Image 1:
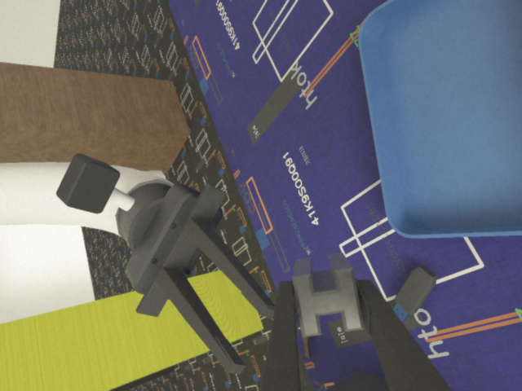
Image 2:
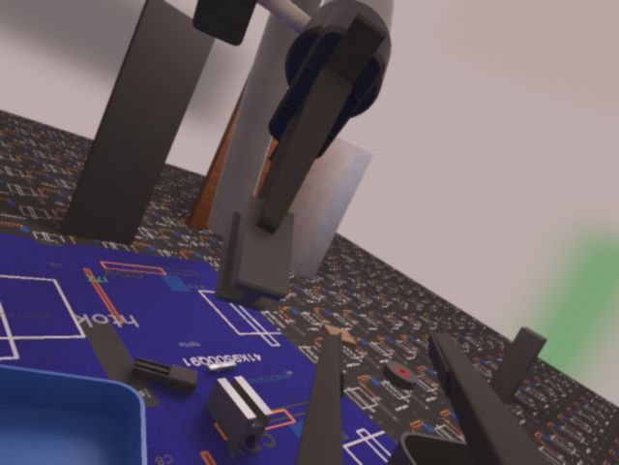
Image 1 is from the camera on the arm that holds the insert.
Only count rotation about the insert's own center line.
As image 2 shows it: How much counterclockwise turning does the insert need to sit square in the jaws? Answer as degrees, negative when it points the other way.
8
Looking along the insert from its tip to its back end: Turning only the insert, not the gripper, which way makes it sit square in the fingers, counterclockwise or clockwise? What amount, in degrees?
Counterclockwise, 8°
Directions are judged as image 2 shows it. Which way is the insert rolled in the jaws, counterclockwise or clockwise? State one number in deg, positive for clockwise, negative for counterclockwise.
8
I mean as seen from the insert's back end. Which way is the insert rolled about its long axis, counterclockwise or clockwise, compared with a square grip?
Counterclockwise
